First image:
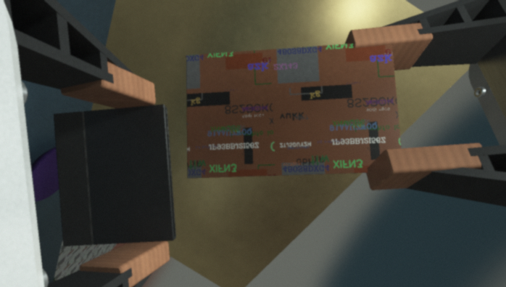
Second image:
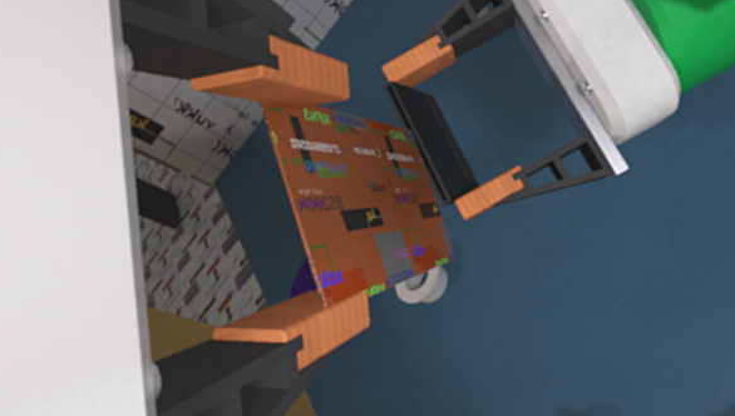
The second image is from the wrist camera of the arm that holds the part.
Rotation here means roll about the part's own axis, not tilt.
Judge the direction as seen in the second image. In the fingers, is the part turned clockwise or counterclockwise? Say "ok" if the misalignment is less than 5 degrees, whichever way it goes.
counterclockwise
